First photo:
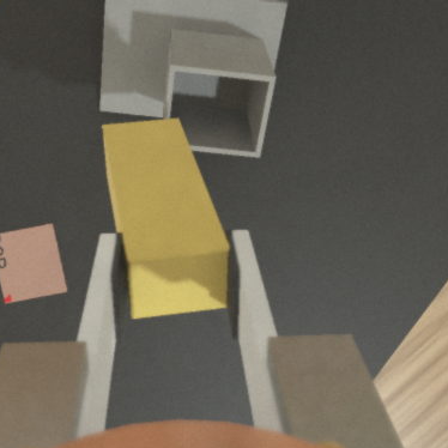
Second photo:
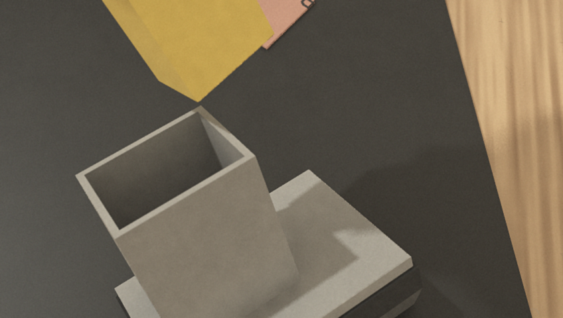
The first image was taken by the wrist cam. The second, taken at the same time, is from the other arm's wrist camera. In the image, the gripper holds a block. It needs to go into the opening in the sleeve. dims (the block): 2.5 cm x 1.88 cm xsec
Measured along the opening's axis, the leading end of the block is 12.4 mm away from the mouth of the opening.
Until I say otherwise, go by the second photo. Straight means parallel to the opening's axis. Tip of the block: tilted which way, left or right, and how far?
10° to the right
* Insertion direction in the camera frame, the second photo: [0.25, 0.74, 0.62]
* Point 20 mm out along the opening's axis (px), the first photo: (219, 136)
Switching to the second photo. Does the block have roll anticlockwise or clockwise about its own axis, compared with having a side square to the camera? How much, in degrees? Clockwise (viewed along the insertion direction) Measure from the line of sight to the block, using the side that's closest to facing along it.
Anticlockwise, 19°
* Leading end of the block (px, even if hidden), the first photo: (141, 147)
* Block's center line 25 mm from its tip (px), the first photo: (151, 183)
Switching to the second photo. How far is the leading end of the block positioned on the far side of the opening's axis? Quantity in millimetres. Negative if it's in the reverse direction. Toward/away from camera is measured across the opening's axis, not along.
14.9
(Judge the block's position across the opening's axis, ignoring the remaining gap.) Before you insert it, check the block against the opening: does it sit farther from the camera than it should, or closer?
Farther
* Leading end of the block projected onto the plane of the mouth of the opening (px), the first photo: (143, 132)
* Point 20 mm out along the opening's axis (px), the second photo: (128, 97)
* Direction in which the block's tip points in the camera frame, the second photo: [0.40, 0.66, 0.64]
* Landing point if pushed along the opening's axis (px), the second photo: (231, 100)
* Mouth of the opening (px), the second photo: (161, 165)
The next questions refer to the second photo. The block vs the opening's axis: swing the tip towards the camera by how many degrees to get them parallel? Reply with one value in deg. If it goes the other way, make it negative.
1
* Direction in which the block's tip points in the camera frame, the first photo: [-0.16, -0.61, 0.78]
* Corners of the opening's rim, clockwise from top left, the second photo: (84, 175), (197, 111), (244, 156), (119, 230)
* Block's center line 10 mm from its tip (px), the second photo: (196, 27)
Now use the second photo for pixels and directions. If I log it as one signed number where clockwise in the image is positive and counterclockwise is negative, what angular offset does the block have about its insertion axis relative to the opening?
-8°
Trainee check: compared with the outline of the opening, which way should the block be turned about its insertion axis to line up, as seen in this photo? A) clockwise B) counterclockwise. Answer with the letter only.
A
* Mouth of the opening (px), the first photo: (216, 113)
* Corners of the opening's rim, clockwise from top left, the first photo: (174, 70), (269, 81), (255, 152), (166, 143)
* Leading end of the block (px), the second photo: (216, 59)
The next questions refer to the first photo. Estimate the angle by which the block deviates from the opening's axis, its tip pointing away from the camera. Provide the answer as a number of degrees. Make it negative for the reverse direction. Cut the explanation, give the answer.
-3
